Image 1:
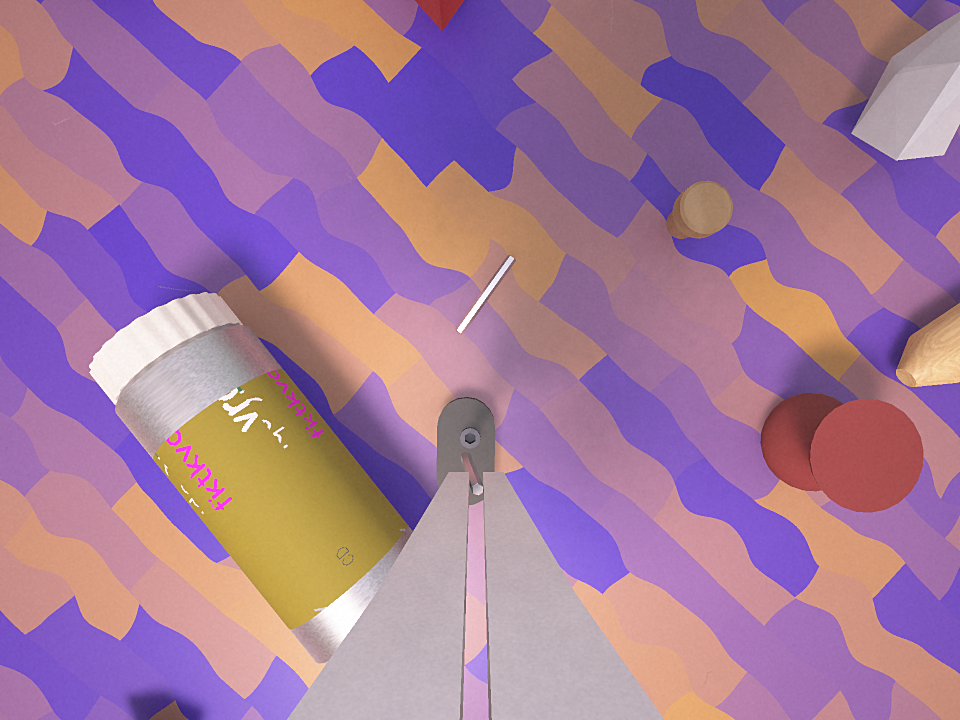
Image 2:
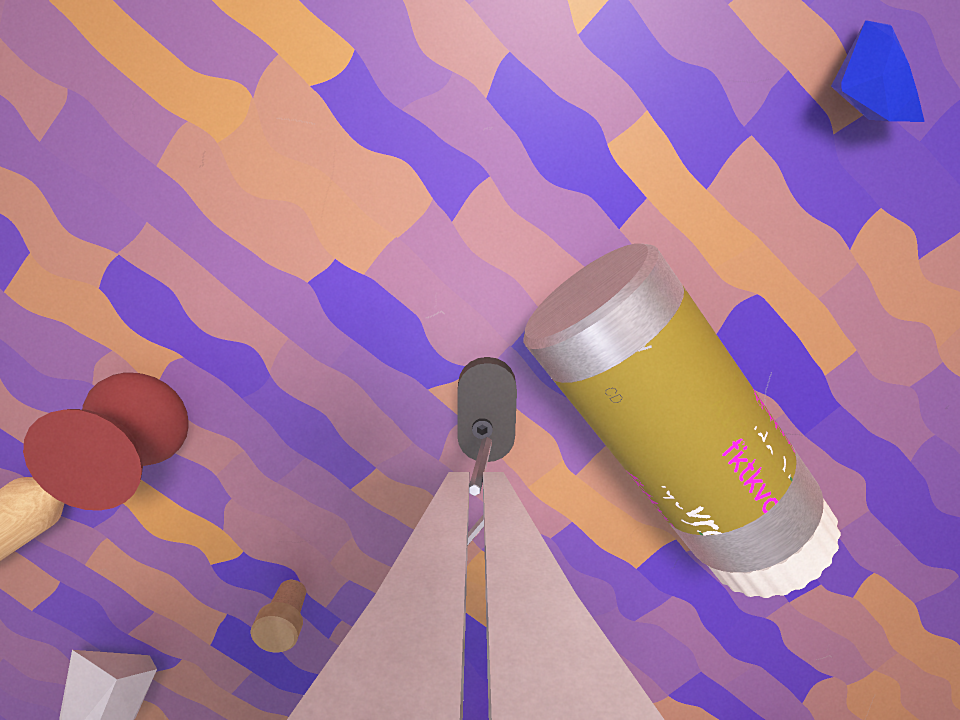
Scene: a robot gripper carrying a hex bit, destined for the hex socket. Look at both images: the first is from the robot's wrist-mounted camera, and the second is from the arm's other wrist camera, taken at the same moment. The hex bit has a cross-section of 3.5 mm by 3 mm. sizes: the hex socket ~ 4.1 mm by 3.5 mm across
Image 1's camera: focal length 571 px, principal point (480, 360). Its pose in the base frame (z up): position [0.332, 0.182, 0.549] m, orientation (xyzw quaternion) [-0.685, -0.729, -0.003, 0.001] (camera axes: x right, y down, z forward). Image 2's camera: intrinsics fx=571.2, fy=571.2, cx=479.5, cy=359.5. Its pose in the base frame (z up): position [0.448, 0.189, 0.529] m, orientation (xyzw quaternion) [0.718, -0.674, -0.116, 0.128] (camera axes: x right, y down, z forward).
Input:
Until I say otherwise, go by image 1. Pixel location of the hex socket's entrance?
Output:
(470, 438)
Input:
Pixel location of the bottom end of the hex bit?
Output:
(465, 456)
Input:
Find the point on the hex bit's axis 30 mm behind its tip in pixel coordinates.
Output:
(476, 486)
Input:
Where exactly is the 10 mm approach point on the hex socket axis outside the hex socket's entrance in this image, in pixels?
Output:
(469, 442)
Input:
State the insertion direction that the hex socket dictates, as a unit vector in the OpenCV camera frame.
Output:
[-0.01, 0.00, 1.00]
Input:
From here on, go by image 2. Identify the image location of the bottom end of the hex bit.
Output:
(487, 441)
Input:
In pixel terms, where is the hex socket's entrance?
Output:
(482, 429)
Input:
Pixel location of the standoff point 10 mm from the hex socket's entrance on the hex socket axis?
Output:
(482, 443)
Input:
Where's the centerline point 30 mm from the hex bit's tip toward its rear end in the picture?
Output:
(475, 485)
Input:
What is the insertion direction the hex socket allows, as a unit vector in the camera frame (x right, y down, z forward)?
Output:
[-0.01, -0.34, 0.94]
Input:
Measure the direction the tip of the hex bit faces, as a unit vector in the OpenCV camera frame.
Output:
[0.11, -0.25, 0.96]
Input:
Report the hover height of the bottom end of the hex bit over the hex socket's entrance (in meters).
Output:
0.0152 m
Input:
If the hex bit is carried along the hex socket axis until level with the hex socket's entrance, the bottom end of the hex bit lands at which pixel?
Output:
(486, 420)
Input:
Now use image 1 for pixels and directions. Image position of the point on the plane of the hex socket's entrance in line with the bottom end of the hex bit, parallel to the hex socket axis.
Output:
(466, 448)
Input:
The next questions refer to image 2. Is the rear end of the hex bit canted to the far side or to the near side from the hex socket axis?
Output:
near side
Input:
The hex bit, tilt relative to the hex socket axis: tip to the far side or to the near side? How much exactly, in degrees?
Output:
far side, 6 degrees
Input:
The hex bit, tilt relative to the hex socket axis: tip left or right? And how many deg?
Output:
right, 7 degrees
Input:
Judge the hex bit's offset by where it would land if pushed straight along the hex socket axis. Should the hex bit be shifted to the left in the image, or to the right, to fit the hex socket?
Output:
It should be shifted to the left.
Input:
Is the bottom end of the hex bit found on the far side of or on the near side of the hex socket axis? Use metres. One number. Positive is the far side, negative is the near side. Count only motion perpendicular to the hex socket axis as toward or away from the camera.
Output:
-0.0036
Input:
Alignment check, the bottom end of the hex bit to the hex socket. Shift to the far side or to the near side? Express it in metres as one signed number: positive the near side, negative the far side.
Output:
-0.0036
